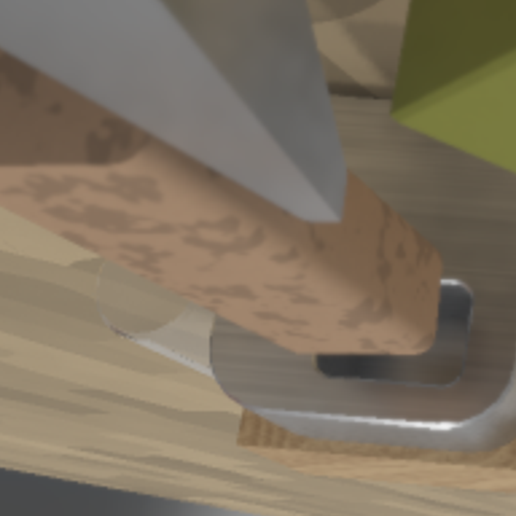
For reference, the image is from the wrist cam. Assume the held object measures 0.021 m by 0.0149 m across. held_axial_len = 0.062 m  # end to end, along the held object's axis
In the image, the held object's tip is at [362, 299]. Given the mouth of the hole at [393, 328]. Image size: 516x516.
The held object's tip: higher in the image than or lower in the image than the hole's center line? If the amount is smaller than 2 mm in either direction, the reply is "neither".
neither

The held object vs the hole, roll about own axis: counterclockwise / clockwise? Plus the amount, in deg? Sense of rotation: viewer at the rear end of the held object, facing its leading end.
3° counterclockwise

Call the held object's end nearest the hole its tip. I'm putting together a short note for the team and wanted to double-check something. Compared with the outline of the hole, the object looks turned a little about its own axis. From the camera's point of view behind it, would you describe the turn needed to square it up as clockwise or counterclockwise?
Clockwise

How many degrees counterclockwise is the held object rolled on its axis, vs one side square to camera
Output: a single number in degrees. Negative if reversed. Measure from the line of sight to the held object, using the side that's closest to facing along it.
+32

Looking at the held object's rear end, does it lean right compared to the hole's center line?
No

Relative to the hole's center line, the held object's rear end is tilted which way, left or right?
Left
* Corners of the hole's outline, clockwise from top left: [329, 273], [473, 284], [458, 386], [311, 373]
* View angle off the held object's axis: 29°

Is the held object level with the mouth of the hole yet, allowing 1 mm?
No
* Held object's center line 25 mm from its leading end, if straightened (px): [291, 230]
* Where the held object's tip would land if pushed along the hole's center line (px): [393, 328]
